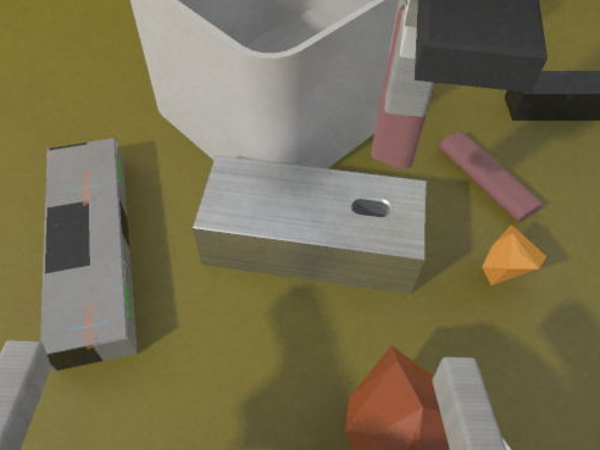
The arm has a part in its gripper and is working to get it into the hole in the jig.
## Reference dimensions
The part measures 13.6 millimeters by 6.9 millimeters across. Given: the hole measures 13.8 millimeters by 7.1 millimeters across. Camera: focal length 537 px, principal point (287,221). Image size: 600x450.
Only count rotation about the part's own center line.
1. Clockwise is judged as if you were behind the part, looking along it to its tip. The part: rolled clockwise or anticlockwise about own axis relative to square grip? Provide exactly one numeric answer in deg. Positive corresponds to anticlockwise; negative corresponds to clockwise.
-22
